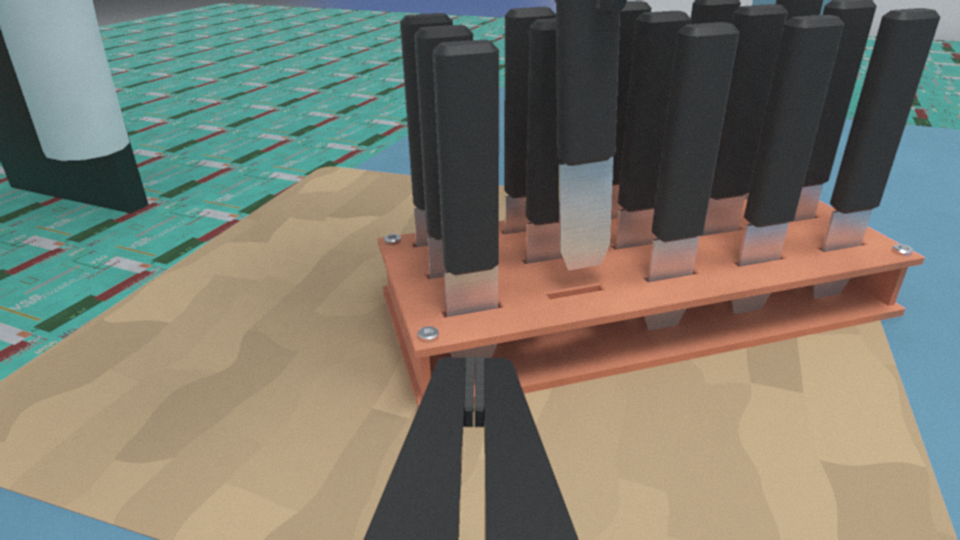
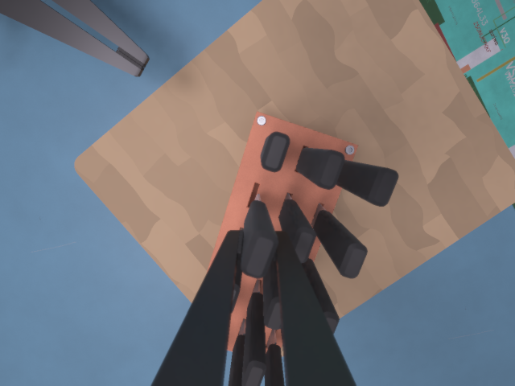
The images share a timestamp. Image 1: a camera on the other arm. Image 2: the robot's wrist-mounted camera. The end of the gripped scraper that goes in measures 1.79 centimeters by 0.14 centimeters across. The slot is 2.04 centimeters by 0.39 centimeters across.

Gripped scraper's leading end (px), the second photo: (253, 203)
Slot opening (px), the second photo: (253, 195)
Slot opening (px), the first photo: (575, 291)
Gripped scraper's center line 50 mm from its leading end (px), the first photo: (586, 128)

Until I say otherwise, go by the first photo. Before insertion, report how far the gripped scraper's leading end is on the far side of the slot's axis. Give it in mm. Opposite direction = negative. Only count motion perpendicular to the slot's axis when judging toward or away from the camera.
3.3

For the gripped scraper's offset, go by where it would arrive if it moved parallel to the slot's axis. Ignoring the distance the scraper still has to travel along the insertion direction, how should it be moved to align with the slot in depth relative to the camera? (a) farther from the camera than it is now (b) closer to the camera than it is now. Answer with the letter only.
b
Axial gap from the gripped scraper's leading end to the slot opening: 8.2 mm

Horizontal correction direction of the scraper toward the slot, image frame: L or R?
L

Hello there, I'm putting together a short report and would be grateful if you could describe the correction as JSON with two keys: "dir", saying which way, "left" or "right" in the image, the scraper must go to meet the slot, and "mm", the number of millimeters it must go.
{"dir": "left", "mm": 2.7}
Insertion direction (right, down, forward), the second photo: [0.00, -0.18, 0.98]
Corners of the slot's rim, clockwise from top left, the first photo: (546, 292), (599, 283), (603, 289), (550, 298)
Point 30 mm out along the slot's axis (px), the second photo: (252, 204)
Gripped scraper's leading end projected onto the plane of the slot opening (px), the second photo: (254, 201)
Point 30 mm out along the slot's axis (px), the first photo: (580, 214)
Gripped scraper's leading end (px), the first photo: (584, 267)
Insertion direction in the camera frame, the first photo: [0.02, 0.87, 0.50]

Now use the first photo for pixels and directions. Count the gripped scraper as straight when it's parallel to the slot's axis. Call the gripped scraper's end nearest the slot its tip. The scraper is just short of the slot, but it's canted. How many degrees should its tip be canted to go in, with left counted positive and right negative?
+3°

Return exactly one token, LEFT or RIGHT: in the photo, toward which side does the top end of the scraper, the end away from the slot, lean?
LEFT

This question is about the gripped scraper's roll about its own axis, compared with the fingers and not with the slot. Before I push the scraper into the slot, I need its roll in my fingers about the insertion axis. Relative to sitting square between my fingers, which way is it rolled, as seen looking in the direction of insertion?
Clockwise
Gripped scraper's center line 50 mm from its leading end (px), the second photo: (255, 218)
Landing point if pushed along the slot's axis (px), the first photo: (583, 286)
